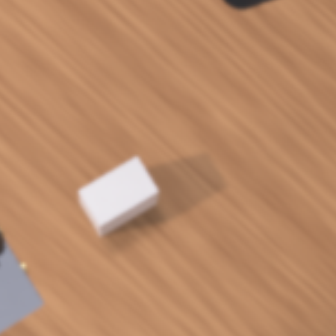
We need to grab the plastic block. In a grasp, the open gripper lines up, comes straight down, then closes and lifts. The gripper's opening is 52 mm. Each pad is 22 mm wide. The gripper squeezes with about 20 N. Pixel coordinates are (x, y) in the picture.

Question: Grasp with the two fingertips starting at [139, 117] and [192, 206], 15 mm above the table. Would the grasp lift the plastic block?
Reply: No
